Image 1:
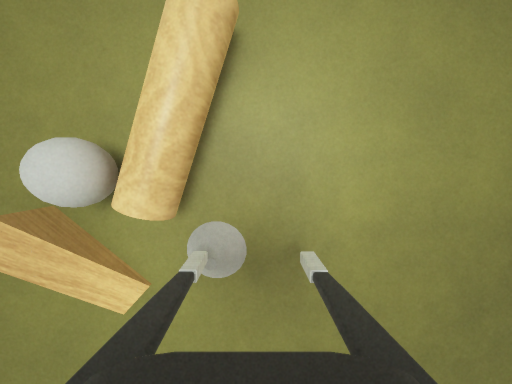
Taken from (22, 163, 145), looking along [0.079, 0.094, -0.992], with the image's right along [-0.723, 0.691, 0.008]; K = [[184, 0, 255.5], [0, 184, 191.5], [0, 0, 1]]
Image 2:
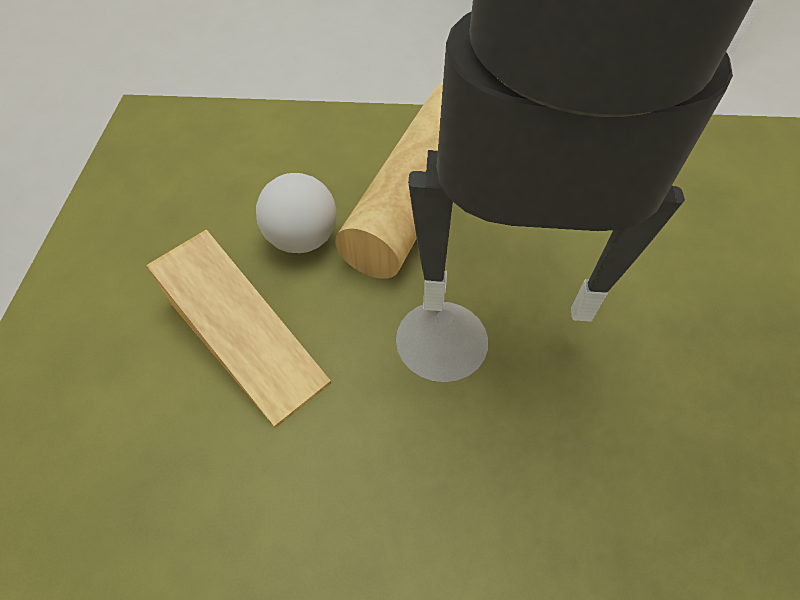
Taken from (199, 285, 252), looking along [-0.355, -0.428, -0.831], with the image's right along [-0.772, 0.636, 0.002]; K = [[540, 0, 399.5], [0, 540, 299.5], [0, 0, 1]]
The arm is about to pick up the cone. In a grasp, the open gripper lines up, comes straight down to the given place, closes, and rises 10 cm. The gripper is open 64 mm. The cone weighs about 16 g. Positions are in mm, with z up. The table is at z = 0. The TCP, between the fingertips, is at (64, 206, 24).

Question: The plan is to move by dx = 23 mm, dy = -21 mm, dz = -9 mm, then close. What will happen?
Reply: It slips out of the fingers as they lift.
